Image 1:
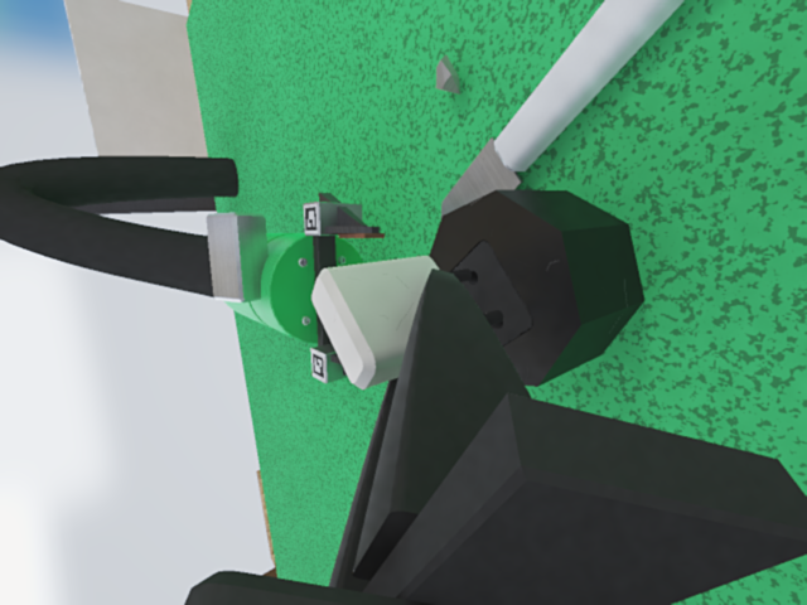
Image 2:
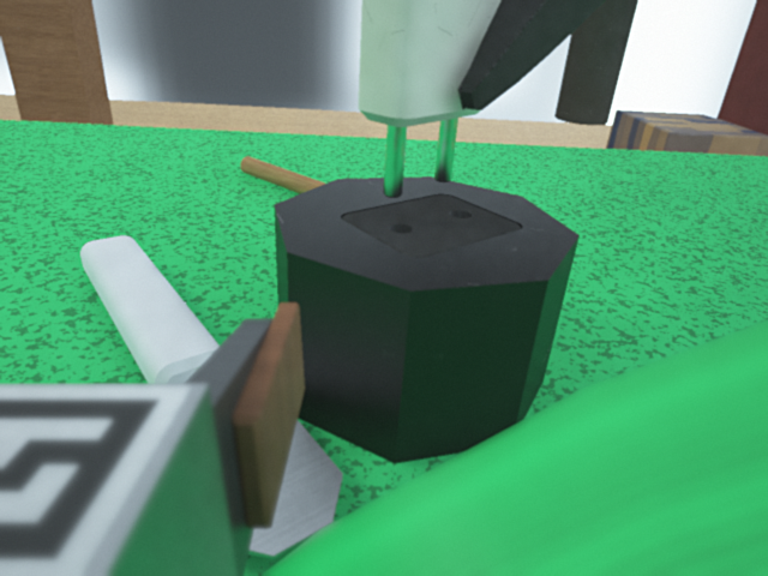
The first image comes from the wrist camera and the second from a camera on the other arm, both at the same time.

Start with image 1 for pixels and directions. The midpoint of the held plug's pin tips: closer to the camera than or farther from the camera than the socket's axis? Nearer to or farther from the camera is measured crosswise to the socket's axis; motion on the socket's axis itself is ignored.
Closer

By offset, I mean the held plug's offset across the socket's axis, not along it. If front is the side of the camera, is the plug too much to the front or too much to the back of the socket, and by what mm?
Too much to the front, 6 mm.

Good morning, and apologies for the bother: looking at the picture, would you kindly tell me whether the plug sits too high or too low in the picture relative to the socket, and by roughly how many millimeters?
Too high, by 2 mm

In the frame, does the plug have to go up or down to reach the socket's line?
It has to go down in the frame.

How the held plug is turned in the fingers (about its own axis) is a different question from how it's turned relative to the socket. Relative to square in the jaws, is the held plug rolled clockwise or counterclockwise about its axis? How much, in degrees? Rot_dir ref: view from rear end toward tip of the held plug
10° clockwise

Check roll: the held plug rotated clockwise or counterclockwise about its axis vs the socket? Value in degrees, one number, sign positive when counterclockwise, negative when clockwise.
10

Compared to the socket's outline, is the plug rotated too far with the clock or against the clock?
against
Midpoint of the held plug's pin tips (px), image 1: [483, 294]
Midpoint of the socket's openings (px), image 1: [484, 299]
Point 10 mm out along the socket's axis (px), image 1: [465, 303]
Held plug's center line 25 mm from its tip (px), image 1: [427, 307]
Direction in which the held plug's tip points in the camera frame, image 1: [0.81, -0.17, 0.57]
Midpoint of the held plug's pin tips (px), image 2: [418, 187]
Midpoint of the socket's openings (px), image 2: [432, 221]
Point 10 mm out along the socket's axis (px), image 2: [436, 180]
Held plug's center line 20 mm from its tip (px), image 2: [426, 101]
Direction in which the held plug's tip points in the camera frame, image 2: [-0.06, 0.88, 0.47]
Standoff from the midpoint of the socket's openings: 6 mm
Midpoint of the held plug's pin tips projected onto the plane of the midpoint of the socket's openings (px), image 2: [416, 212]
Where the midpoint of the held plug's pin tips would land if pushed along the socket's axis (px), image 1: [495, 291]
